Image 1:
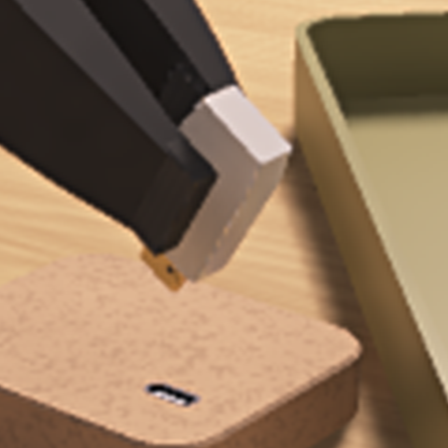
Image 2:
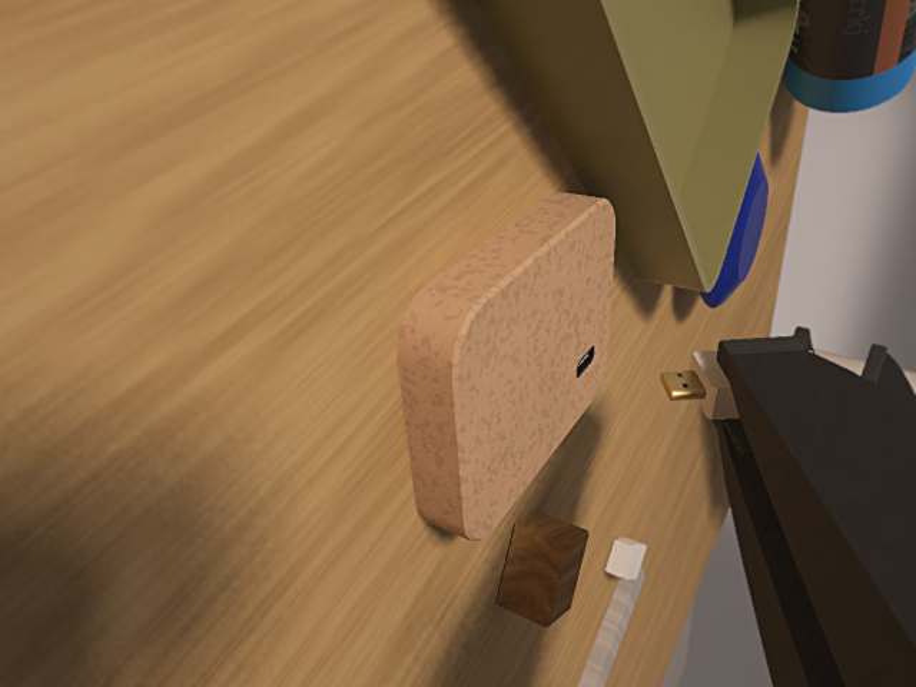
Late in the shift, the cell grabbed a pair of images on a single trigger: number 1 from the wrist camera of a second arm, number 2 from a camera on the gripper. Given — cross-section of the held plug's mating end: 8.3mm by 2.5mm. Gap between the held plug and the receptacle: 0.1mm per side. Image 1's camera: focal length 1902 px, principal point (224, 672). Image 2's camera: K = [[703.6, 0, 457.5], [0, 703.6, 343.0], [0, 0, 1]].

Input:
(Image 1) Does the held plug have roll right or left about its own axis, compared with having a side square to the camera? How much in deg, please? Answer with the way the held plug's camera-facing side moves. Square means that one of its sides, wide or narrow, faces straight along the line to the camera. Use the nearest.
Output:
Hard to tell from this view: probably between 43.0 degrees left and 12.0 degrees left. I'd look again from closer, or from another side.
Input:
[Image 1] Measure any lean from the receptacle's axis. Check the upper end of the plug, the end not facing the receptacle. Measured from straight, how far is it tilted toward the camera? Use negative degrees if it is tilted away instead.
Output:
25.5°
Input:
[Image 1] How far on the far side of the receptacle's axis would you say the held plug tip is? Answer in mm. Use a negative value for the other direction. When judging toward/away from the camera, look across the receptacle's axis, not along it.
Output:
2.6
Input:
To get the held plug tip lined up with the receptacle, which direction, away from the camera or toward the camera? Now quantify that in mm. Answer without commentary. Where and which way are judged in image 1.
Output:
toward, 2.6 mm
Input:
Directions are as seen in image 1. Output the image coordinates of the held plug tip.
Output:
(159, 272)
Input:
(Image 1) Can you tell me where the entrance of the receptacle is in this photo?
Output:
(171, 394)
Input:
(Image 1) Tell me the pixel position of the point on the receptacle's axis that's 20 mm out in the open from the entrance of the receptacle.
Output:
(167, 271)
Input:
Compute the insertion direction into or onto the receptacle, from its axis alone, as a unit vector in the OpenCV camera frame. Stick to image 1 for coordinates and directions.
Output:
[0.01, 0.82, 0.58]
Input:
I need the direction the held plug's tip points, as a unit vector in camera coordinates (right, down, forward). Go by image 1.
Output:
[-0.40, 0.46, 0.79]
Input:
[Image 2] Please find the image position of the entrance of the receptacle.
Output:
(585, 361)
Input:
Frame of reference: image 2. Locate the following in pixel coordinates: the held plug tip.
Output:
(665, 386)
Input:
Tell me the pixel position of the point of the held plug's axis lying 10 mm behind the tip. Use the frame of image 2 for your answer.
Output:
(714, 384)
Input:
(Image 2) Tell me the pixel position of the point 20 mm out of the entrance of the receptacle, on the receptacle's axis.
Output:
(675, 385)
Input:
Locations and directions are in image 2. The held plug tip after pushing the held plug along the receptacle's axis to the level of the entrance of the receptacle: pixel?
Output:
(580, 363)
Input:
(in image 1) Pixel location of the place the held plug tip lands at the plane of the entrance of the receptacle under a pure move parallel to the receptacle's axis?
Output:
(163, 386)
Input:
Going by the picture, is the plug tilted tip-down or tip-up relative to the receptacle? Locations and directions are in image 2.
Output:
tip-down
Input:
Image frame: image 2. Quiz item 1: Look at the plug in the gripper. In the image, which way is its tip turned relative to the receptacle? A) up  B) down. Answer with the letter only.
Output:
B
